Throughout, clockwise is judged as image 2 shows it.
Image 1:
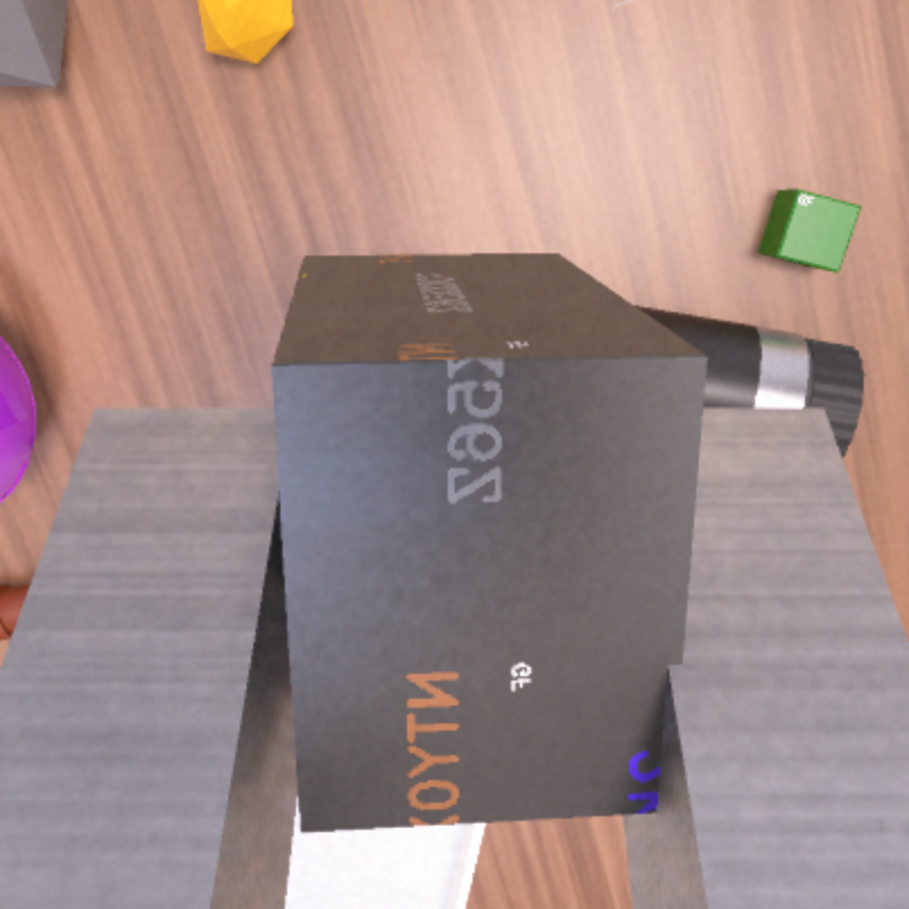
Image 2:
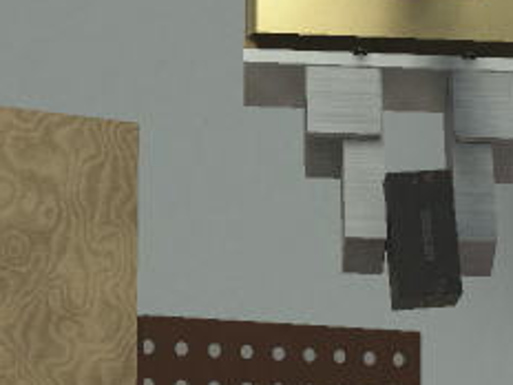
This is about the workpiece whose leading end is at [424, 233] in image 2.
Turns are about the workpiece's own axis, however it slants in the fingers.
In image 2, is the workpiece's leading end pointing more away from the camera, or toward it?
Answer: Toward

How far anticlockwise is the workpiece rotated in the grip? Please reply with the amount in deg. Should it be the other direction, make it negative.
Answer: 5
